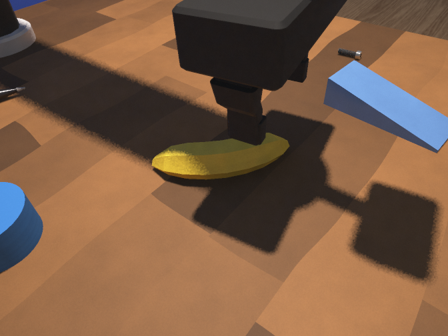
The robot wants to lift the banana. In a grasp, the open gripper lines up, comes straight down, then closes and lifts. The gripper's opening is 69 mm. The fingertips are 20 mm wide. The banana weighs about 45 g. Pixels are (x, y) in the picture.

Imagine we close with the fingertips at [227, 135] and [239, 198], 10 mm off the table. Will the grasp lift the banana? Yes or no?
Yes
